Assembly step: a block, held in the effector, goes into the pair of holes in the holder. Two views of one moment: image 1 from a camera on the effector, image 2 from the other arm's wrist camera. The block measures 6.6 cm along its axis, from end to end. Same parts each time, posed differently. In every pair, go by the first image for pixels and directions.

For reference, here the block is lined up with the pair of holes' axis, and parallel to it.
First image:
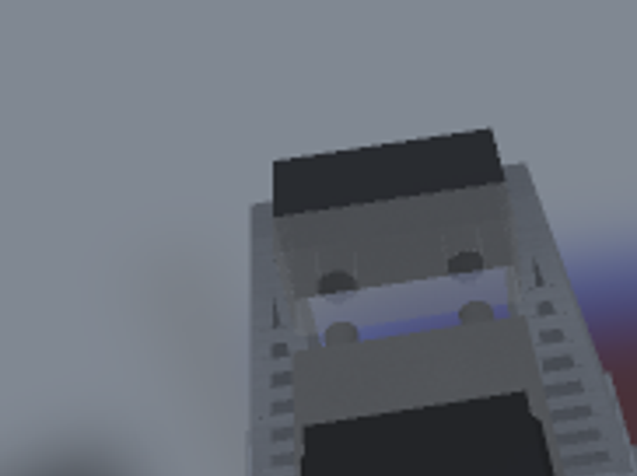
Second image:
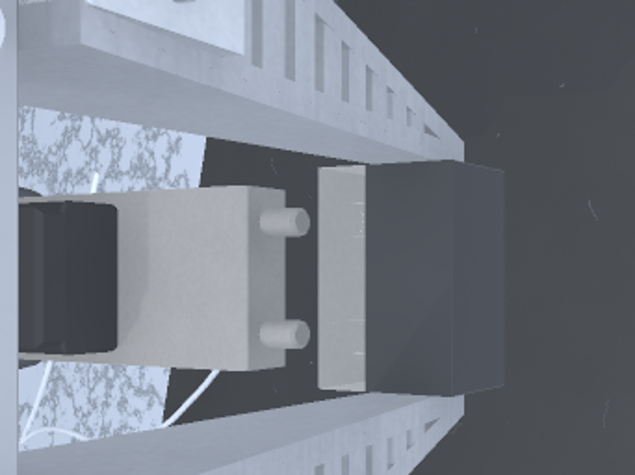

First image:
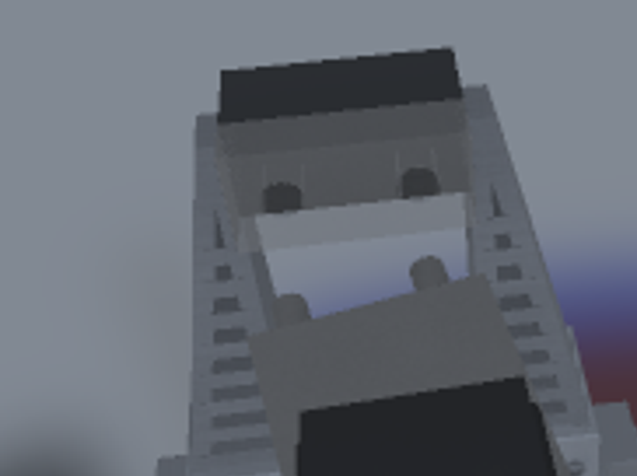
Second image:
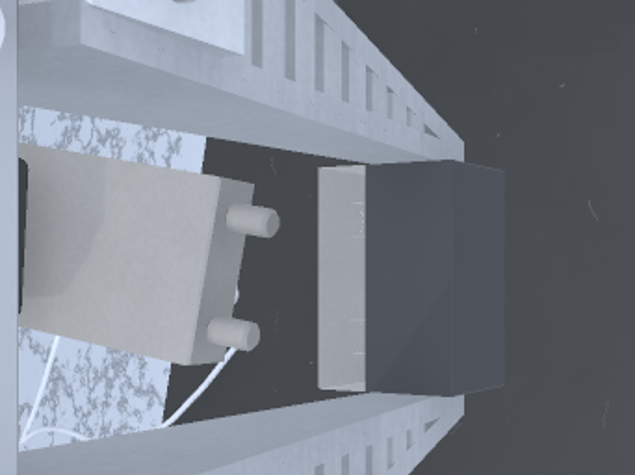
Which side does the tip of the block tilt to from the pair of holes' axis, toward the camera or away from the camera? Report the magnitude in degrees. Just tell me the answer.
toward, 9°
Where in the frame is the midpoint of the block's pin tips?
(357, 284)

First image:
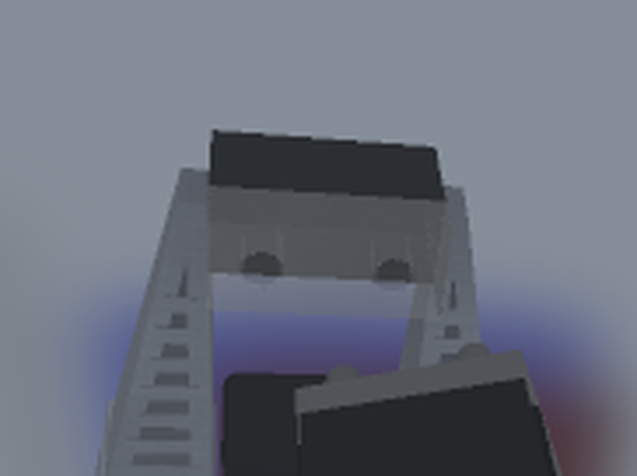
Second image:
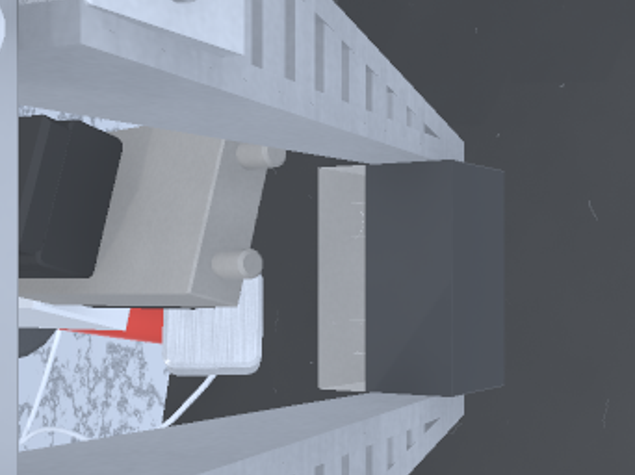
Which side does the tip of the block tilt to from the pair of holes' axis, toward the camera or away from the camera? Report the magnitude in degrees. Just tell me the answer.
away, 9°
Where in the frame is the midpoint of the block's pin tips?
(408, 365)
